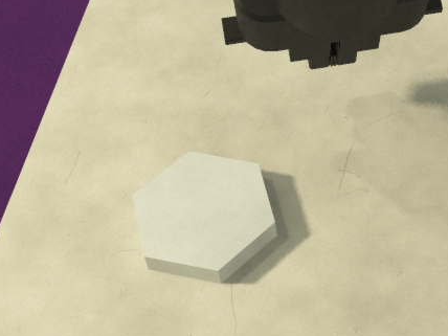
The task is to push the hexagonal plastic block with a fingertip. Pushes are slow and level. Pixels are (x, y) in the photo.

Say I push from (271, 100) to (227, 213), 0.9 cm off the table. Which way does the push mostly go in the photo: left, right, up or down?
down

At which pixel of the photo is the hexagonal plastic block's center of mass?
(204, 215)

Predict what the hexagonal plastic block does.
It slides, and turns clockwise by about 15° (seen from above).
